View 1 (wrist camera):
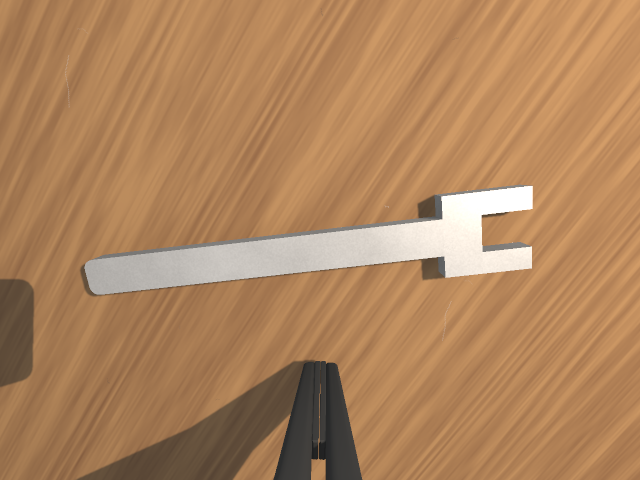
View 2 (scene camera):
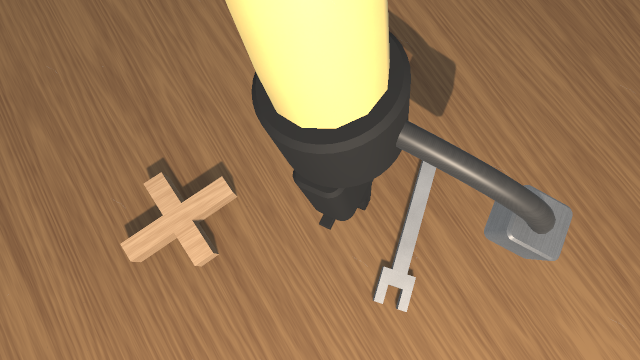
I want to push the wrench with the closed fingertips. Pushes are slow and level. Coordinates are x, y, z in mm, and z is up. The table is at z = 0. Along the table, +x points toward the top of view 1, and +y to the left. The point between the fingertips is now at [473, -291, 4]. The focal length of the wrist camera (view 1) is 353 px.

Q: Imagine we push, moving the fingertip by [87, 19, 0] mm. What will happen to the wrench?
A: It slides, and turns clockwise by about 30° (seen from above).

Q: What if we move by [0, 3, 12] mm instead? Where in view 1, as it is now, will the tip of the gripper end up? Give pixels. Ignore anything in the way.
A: [311, 386]
